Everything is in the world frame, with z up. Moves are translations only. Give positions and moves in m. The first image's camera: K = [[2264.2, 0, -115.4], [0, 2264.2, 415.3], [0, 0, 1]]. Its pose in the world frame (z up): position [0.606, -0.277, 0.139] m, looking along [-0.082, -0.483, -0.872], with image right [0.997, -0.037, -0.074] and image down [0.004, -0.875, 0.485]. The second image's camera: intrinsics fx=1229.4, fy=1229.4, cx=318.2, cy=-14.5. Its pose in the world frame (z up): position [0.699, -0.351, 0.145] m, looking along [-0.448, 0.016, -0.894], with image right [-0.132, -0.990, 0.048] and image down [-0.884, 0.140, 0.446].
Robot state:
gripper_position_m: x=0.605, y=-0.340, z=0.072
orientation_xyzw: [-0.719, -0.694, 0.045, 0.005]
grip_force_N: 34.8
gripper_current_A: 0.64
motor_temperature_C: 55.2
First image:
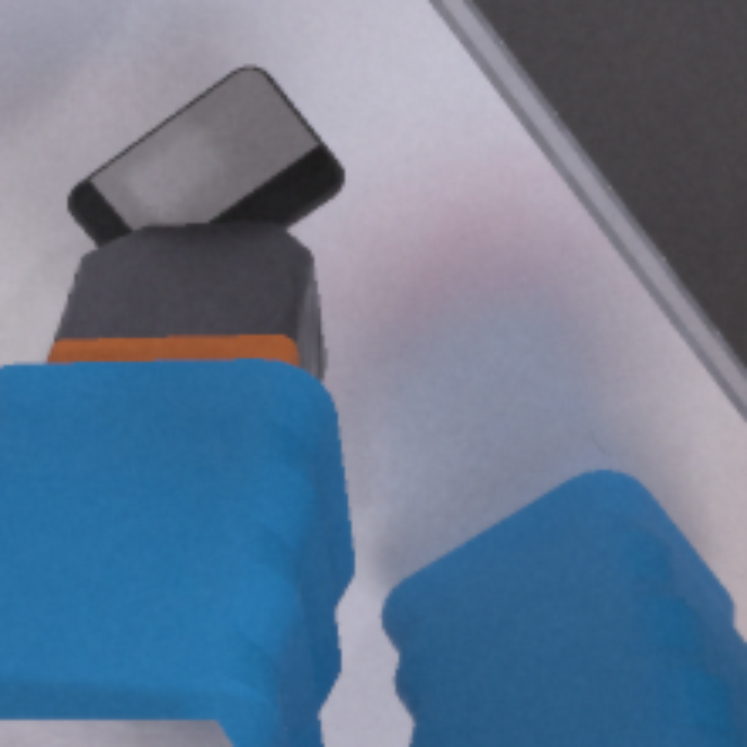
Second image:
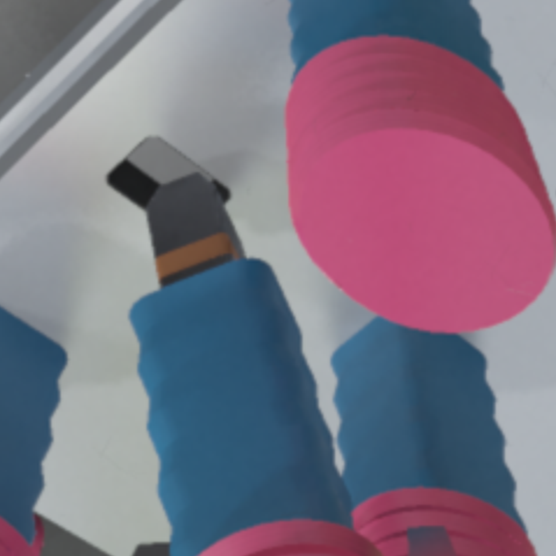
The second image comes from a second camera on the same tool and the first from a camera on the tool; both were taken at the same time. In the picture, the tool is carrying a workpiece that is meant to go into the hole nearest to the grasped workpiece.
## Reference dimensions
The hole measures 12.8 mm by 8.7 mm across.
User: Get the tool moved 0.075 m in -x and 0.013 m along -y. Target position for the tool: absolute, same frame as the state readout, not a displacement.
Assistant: x=0.530, y=-0.353, z=0.072

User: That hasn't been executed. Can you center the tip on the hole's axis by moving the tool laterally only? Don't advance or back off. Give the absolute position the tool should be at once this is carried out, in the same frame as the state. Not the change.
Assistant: x=0.605, y=-0.337, z=0.072
